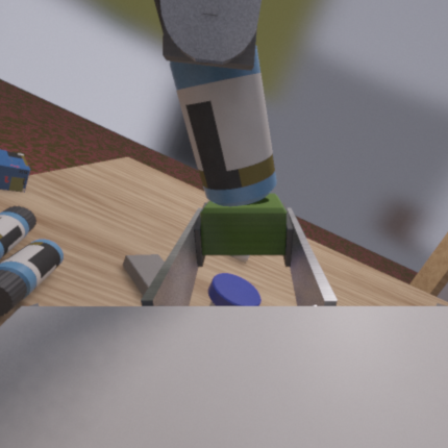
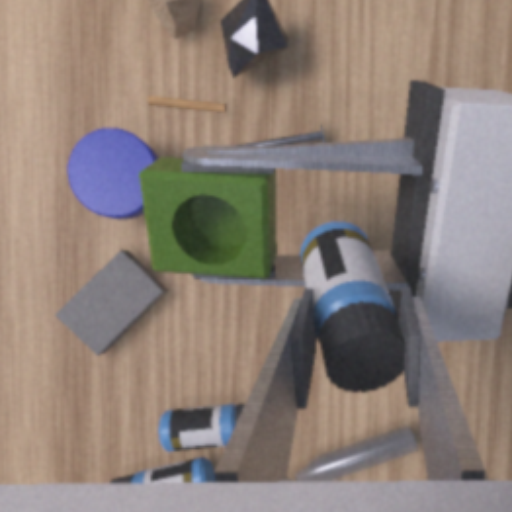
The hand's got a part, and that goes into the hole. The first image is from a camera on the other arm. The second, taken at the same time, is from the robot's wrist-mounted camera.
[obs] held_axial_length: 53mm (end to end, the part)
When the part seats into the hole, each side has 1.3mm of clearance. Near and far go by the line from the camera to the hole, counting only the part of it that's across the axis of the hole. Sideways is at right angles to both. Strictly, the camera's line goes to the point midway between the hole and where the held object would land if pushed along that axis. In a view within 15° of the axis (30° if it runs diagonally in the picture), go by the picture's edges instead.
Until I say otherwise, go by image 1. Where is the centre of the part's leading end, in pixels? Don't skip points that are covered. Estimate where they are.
(242, 193)
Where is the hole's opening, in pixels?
(243, 199)
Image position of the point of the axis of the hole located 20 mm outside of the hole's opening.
(243, 157)
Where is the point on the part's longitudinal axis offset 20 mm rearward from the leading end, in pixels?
(228, 130)
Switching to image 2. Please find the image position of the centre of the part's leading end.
(334, 249)
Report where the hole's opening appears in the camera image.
(209, 231)
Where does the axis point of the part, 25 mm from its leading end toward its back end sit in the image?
(348, 296)
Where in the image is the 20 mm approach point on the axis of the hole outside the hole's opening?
(192, 254)
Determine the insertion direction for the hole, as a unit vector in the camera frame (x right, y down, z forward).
[0.01, -0.51, 0.86]
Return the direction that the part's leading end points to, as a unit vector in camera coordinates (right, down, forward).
[-0.19, -0.66, 0.73]
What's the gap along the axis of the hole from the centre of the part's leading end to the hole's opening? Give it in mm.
10 mm
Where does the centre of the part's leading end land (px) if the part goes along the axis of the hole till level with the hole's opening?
(335, 237)
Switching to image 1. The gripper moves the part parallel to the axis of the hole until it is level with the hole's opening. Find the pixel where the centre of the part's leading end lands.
(242, 223)
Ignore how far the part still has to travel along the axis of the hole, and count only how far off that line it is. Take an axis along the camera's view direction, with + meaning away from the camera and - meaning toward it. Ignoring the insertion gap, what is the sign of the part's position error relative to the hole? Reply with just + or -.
-
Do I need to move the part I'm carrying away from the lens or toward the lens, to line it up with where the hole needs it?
I need to move it away from the lens.
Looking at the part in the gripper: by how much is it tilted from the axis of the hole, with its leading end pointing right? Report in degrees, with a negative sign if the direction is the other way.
+11
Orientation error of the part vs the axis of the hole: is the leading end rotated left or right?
Right
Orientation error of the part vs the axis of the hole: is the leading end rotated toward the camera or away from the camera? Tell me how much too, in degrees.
12° away
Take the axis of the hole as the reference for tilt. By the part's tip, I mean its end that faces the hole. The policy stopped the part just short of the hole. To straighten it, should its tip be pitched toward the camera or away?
Its tip should be pitched toward the camera.
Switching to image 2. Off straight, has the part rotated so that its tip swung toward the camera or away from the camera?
Toward the camera
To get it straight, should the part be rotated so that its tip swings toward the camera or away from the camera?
Away from the camera
